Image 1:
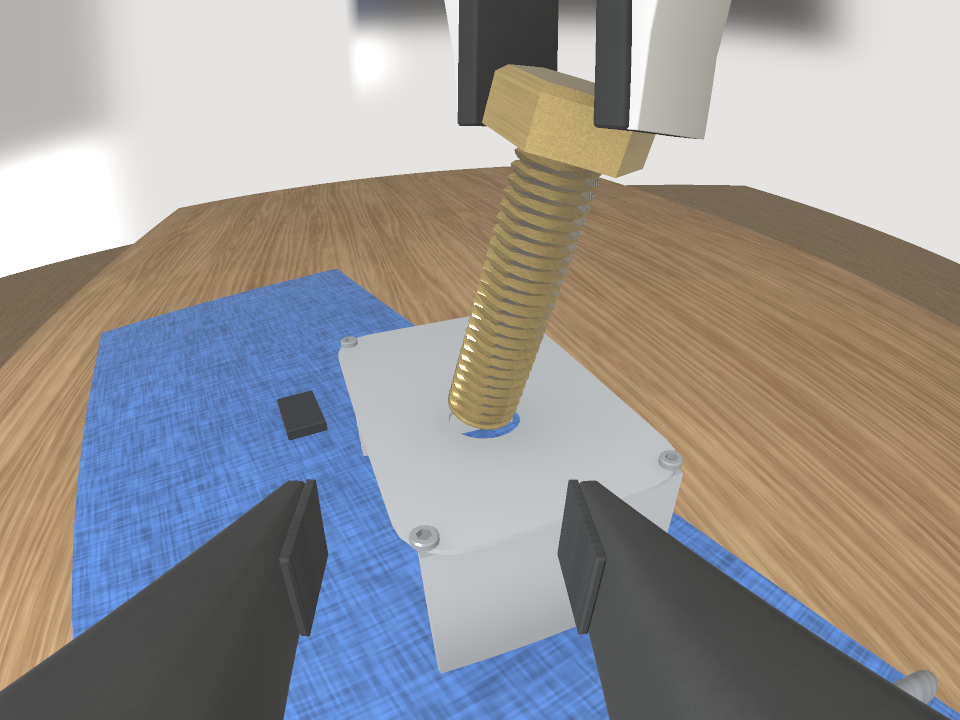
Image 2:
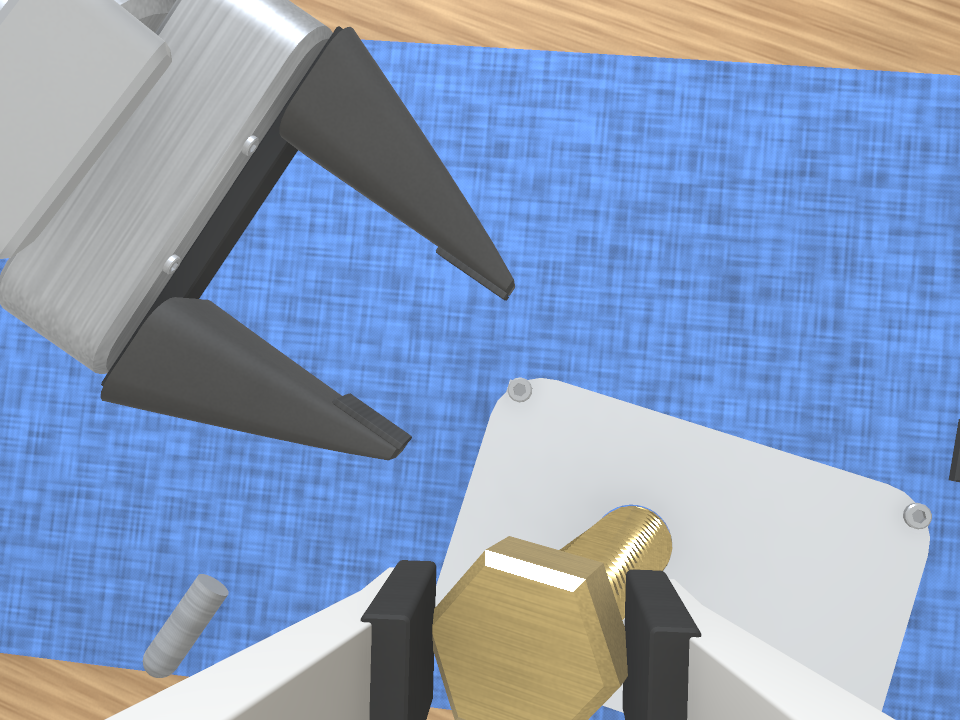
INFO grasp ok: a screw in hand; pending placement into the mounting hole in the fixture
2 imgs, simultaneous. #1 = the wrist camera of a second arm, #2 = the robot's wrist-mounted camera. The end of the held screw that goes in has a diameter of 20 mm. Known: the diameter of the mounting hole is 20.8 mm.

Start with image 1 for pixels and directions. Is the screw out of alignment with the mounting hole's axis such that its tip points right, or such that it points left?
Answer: Left

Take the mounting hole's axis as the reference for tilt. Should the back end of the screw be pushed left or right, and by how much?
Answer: Left, 15°

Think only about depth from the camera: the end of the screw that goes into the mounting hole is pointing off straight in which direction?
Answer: Away from the camera

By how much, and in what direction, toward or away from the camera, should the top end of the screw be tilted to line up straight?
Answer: 11° away from the camera

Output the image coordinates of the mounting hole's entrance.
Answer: [484, 417]

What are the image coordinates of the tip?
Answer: [480, 406]

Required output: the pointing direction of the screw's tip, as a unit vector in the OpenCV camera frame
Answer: [-0.23, 0.76, 0.60]

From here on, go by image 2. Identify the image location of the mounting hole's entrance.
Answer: [632, 544]

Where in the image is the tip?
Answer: [635, 542]

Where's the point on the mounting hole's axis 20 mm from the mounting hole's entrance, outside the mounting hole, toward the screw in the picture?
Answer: [638, 555]

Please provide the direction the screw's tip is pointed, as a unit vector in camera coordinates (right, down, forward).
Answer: [0.38, -0.03, 0.93]

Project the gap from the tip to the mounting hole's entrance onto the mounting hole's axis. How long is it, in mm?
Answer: 4 mm

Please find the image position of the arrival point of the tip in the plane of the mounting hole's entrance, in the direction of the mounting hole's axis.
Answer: [633, 540]

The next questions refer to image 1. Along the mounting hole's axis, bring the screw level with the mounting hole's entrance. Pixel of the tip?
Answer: [481, 417]
